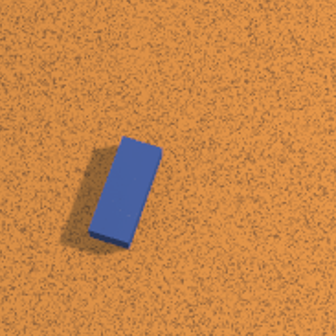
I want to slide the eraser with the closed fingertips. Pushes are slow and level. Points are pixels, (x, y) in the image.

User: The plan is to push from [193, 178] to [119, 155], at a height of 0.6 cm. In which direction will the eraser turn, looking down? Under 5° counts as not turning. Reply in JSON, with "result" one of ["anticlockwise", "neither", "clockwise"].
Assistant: {"result": "anticlockwise"}
